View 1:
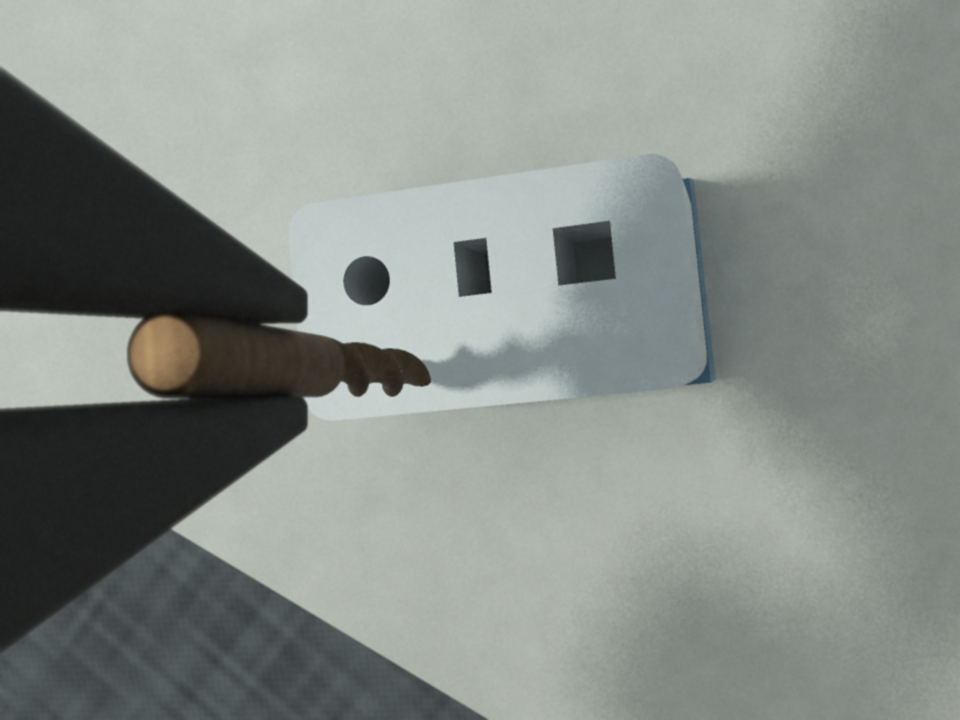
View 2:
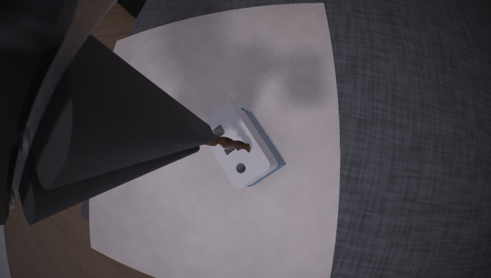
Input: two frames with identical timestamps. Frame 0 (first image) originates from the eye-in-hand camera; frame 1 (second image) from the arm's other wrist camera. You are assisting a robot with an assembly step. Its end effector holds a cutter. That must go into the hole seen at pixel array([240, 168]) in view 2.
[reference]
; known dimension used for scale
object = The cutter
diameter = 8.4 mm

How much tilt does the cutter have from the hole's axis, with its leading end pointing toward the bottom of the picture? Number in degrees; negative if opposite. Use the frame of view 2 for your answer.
3
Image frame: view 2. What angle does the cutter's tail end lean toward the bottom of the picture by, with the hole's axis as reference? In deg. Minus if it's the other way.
-3
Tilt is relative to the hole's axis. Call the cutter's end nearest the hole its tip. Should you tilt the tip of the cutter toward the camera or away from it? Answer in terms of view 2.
away
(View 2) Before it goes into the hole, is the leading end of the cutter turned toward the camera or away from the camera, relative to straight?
toward
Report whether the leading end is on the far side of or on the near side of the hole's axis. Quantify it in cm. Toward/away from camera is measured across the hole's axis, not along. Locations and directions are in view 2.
near side, 1.05 cm
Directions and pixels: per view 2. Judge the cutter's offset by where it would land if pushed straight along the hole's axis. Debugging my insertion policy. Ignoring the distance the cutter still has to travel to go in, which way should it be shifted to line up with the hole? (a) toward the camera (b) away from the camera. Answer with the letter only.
b
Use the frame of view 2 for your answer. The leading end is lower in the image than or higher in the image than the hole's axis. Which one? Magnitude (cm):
higher, 1.82 cm
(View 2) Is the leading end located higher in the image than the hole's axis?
yes
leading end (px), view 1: (410, 374)
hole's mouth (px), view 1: (366, 280)
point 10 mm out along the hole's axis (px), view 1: (347, 276)
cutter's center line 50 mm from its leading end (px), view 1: (324, 366)
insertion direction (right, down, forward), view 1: [0.24, 0.00, 0.97]
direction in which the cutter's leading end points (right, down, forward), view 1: [0.16, 0.03, 0.99]
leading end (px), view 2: (248, 148)
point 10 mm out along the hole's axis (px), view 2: (236, 168)
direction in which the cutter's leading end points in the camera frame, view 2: [0.43, 0.13, 0.89]
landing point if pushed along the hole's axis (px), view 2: (251, 148)
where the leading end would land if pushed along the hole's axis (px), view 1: (422, 373)
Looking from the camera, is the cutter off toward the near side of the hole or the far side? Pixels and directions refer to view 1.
Near side
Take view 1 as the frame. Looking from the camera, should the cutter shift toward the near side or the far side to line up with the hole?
Far side
